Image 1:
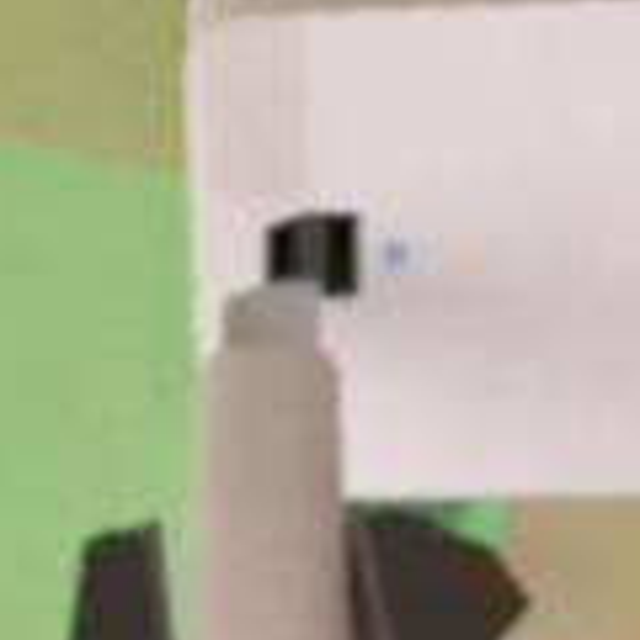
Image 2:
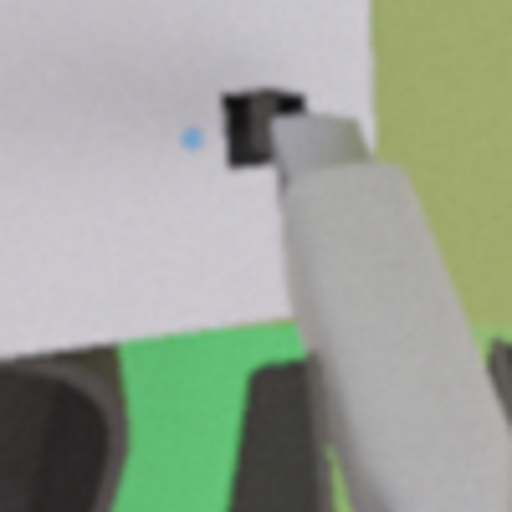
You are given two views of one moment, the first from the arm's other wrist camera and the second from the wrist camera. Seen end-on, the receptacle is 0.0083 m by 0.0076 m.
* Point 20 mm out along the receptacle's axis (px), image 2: (303, 264)
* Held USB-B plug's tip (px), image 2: (316, 151)
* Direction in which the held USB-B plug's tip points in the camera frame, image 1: [0.12, -0.62, 0.78]
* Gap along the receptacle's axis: 7.1 mm
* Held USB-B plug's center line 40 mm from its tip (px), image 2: (428, 474)
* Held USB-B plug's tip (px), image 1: (271, 324)
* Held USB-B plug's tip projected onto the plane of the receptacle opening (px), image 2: (302, 106)
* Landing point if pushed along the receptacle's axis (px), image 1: (270, 274)
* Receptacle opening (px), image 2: (266, 127)
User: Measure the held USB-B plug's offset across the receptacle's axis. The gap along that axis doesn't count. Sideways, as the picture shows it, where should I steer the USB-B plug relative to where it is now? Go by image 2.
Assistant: Further left
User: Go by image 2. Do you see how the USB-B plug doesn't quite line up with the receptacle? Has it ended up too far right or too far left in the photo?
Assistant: It's ended up too far right.
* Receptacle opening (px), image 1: (311, 256)
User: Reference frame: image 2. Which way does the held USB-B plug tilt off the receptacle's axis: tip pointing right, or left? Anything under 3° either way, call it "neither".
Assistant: neither
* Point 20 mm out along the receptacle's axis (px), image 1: (319, 405)
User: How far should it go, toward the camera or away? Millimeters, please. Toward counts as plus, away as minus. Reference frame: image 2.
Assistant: -1.1 mm
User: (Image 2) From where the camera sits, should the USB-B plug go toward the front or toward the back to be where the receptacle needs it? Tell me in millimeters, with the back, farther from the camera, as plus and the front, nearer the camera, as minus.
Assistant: +1.1 mm
